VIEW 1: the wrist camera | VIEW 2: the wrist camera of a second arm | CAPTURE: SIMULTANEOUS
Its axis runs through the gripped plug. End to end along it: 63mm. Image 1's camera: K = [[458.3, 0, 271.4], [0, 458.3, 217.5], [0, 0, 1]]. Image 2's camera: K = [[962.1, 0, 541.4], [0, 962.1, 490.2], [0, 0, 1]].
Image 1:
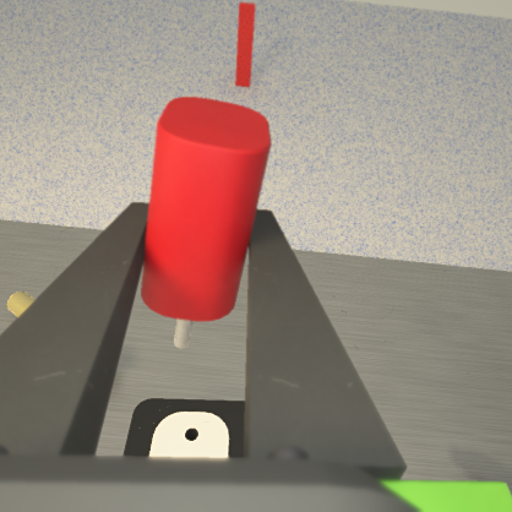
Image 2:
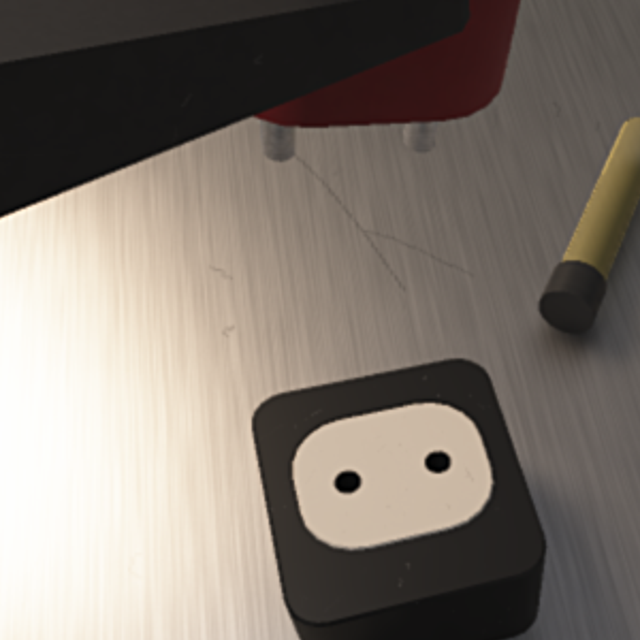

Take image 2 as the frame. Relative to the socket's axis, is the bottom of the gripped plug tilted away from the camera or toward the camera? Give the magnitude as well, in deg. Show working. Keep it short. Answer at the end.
If it were straight, the gripped plug would be seen about 51° from end-on
It's seen about 45° from end-on
Its upper end leans 51 - 45 = 6° toward the camera, so its bottom points away from the camera
Answer: away, 6°

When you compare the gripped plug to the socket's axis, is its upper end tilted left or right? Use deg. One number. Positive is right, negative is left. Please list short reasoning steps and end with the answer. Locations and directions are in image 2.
Bottom at [350, 147]
10 mm back along its center line: [353, 88]
If it were straight, that would be at [341, 82]
The difference has a component of 11.1 px right
At about 8.05 px/mm, that's 11.1 / 8.05 = 1.4 mm
Its upper end leans asin(1.4 / 10) = 8° that way, so its bottom points left
Answer: 8
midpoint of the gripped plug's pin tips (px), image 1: [185, 321]
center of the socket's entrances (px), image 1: [189, 457]
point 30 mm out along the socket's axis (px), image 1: [187, 416]
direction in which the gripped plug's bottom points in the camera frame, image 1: [-0.21, 0.86, 0.47]
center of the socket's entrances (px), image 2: [393, 471]
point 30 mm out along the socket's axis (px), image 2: [380, 384]
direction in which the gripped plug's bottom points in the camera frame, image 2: [-0.21, 0.43, 0.88]
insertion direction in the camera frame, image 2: [-0.06, 0.51, 0.86]
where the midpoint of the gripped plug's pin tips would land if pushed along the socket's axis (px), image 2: [396, 471]
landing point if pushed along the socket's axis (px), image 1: [189, 455]
